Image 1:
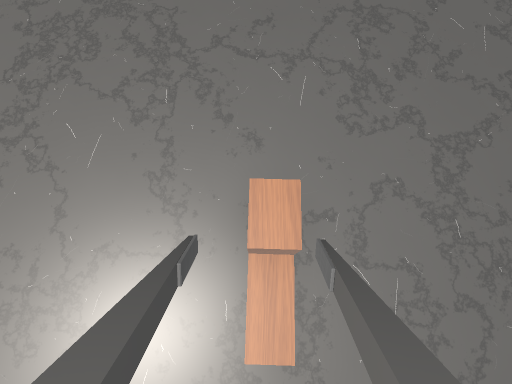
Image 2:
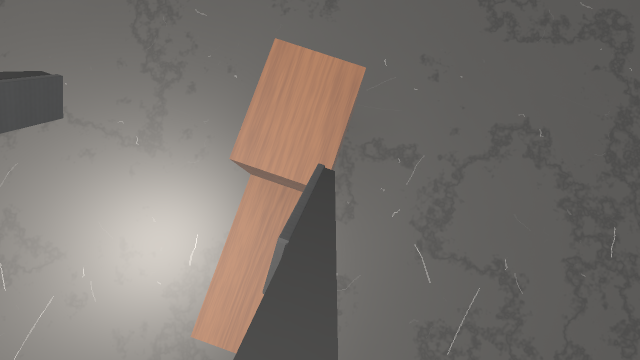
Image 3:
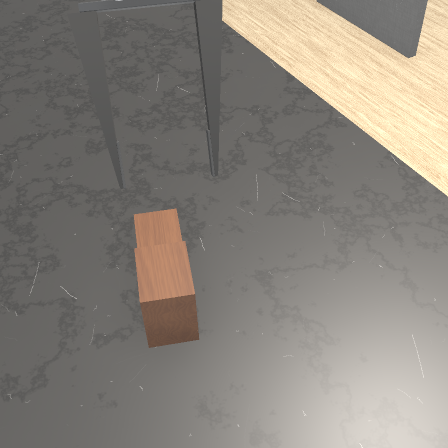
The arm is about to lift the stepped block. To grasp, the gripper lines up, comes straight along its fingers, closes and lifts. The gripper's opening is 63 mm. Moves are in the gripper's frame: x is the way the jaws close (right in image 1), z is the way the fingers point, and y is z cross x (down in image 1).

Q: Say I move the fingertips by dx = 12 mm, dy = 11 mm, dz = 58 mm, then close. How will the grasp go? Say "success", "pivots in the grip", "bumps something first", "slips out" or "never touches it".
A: never touches it

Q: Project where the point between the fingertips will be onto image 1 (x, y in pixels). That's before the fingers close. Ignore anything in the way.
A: (273, 228)

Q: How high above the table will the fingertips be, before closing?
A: 62 mm

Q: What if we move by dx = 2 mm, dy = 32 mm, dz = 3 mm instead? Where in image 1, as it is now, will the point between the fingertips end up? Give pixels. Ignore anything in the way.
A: (258, 295)

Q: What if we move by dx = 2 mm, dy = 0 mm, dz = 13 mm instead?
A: (259, 236)

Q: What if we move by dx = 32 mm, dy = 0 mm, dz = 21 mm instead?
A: (310, 233)

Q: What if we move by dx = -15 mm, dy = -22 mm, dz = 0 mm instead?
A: (229, 204)
